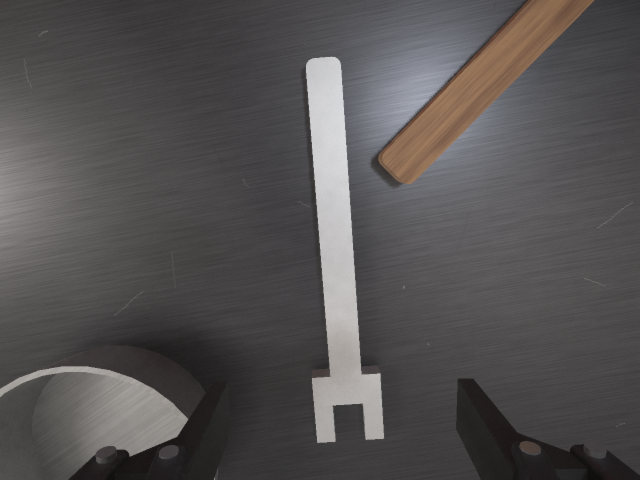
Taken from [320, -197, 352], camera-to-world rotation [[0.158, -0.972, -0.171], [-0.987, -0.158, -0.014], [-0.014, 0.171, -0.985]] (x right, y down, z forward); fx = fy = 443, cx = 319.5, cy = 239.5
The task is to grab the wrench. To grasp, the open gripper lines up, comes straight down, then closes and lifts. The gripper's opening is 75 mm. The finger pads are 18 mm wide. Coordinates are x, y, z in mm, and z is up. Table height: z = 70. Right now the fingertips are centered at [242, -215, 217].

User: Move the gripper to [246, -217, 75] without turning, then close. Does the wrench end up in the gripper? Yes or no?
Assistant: Yes
